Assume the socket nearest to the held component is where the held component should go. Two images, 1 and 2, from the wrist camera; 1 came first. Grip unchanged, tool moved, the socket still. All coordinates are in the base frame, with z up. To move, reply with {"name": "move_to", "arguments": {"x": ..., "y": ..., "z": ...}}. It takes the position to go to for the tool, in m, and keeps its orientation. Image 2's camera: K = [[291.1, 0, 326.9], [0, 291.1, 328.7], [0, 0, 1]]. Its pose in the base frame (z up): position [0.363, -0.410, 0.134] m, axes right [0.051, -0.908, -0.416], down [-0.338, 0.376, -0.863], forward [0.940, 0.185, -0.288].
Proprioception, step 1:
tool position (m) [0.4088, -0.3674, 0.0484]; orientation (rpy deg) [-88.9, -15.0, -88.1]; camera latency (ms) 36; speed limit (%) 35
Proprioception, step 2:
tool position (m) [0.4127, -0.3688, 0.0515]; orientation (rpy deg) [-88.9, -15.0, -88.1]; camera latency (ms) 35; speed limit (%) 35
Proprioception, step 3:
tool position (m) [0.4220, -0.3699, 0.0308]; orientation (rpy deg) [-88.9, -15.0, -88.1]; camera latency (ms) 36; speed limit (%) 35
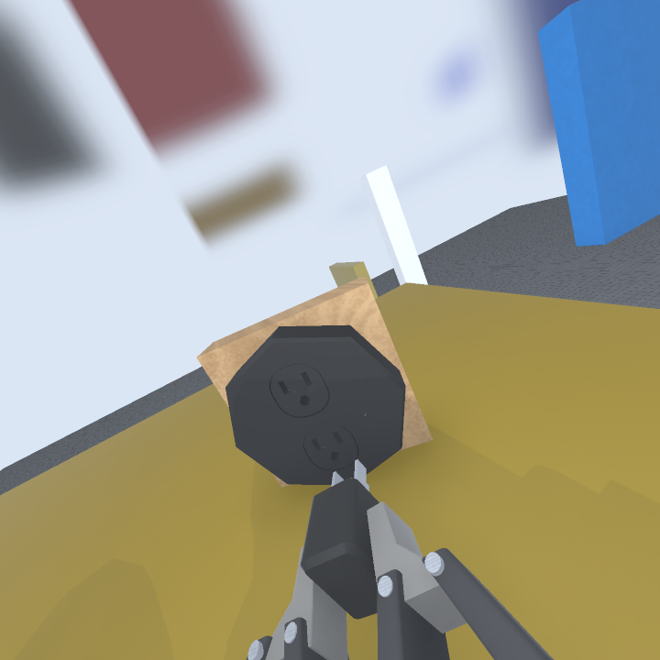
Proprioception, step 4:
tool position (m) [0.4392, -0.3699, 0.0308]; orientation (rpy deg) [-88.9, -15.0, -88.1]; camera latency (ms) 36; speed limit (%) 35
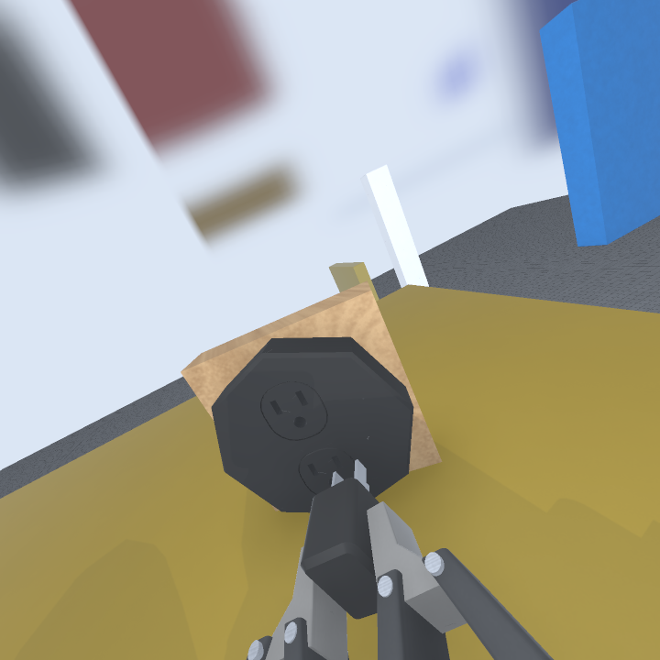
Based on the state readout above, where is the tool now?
[0.4392, -0.3699, 0.0308]

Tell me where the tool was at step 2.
[0.4127, -0.3688, 0.0515]
